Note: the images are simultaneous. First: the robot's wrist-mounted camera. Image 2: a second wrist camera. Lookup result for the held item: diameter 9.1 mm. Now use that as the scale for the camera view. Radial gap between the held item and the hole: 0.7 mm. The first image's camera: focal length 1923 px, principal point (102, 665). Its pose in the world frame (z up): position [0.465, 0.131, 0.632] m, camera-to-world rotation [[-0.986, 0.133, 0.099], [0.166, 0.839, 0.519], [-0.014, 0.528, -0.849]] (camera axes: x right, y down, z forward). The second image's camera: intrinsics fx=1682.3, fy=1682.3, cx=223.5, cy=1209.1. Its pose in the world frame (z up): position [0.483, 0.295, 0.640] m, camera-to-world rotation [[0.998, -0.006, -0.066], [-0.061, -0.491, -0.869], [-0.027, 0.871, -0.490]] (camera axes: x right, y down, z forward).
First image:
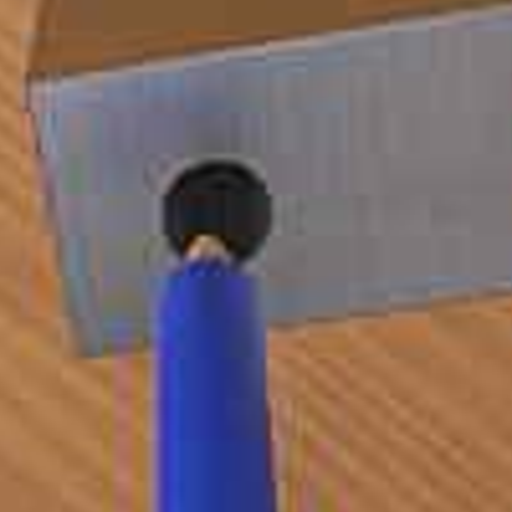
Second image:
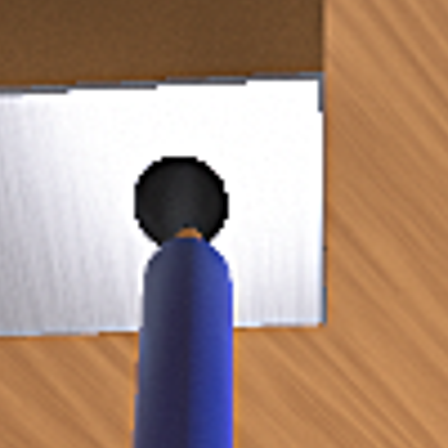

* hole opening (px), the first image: (217, 216)
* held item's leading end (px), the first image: (206, 232)
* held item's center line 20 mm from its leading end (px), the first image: (210, 346)
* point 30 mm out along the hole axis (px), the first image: (230, 339)
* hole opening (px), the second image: (180, 204)
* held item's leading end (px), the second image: (189, 228)
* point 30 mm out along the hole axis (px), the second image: (168, 378)
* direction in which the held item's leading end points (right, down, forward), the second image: [0.00, -0.79, 0.61]
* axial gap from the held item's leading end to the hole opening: 0.43 cm
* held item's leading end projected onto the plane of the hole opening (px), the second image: (190, 205)
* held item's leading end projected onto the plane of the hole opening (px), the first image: (205, 216)

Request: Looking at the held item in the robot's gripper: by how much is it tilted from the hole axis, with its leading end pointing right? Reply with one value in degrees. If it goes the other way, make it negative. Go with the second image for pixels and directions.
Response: -1

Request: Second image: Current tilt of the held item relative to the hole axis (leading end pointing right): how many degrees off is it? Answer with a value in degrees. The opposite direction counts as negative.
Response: -1

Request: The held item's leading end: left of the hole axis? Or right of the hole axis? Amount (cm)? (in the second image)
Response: 0.11 cm right

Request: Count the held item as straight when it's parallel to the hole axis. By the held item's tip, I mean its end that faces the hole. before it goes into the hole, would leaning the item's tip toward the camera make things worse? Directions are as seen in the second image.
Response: no

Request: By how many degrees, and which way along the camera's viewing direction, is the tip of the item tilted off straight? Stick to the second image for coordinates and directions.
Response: 9° away from the camera
